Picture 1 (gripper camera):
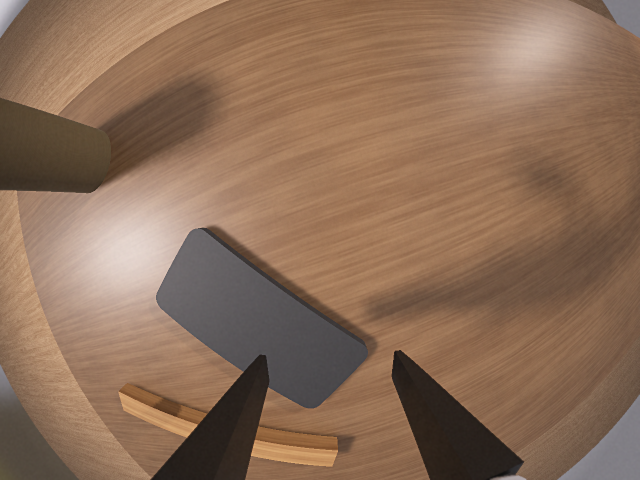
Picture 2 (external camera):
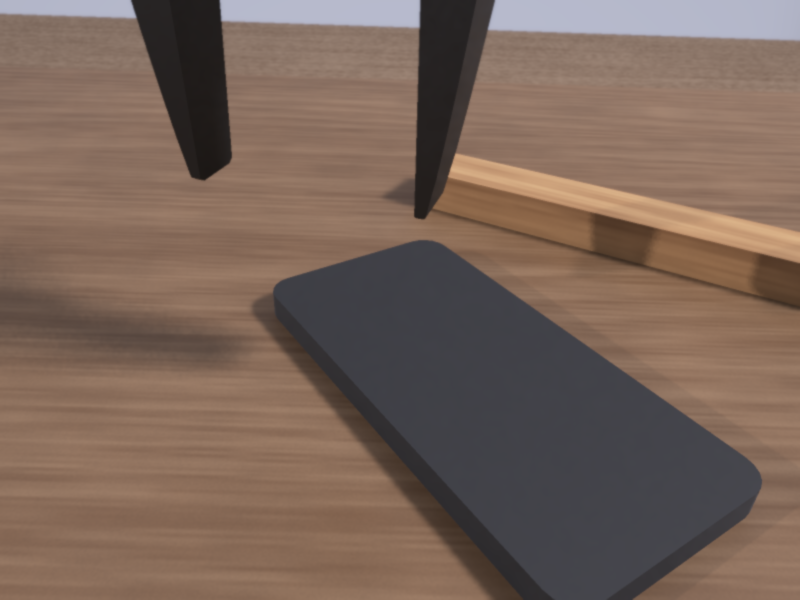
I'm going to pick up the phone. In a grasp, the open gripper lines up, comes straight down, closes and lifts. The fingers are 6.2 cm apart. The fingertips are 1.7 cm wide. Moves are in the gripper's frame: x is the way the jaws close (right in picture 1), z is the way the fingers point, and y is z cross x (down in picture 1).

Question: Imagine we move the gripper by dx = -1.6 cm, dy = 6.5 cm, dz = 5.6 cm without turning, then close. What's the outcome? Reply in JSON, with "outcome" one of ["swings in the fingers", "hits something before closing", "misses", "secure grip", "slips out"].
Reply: {"outcome": "slips out"}

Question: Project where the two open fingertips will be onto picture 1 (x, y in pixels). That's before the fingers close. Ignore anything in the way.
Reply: (269, 395) and (347, 395)

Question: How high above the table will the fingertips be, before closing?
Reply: 0.5 cm
